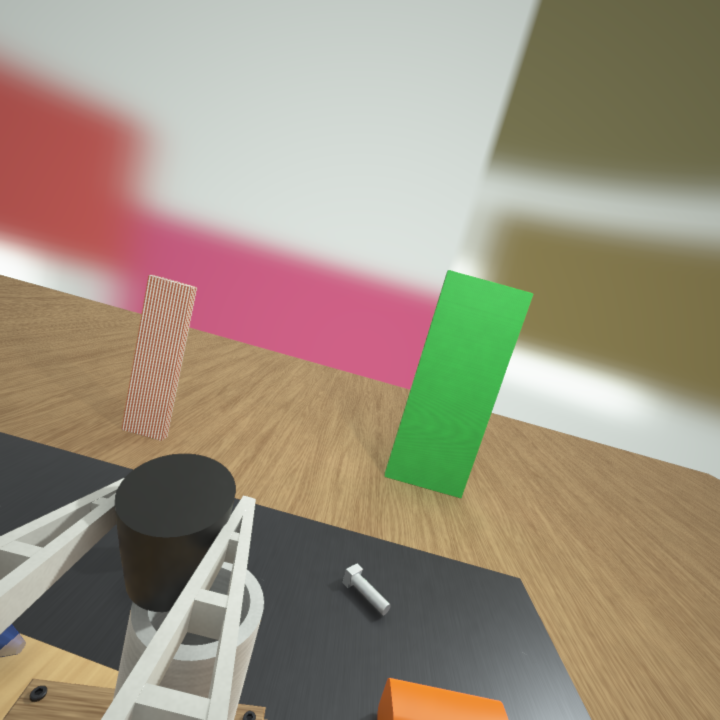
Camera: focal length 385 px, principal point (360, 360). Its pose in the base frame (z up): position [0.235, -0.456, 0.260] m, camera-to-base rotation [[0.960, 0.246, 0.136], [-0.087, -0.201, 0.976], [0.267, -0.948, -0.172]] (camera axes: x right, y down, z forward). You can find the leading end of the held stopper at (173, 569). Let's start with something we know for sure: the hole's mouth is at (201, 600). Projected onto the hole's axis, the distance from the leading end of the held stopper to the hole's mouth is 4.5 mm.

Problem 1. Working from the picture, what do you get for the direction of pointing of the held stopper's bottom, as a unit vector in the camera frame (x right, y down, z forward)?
[-0.25, 0.87, 0.42]
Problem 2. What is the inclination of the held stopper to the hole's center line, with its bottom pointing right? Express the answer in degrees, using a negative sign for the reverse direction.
+4
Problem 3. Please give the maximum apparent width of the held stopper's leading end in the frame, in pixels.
96
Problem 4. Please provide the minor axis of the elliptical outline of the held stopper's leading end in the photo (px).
72
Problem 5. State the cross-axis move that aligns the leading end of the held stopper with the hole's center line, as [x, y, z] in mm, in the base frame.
[10.4, -4.4, 0.0]
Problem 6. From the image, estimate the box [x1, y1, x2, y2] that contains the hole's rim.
[147, 565, 250, 645]
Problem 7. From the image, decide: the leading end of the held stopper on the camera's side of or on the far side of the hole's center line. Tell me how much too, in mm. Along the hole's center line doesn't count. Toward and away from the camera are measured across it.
6.0 mm to the far side
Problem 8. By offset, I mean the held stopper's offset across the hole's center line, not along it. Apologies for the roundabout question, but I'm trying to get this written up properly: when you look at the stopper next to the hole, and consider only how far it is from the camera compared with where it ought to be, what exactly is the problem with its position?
It's too far from the camera
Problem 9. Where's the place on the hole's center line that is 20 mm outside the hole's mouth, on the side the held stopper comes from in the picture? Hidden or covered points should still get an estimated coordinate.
(215, 540)
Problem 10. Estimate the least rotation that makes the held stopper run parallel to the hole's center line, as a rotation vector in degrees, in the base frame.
[-15, 2, 0]
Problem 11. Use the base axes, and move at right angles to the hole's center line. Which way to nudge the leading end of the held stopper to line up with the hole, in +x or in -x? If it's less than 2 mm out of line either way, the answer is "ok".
+x
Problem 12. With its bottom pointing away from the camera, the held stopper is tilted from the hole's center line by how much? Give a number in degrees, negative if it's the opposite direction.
+14
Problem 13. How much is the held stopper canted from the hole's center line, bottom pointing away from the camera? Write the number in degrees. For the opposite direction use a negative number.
+14
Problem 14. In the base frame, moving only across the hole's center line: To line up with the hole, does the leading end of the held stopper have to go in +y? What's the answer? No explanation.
no
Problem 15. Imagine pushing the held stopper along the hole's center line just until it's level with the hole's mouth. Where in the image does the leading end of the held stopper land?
(170, 582)
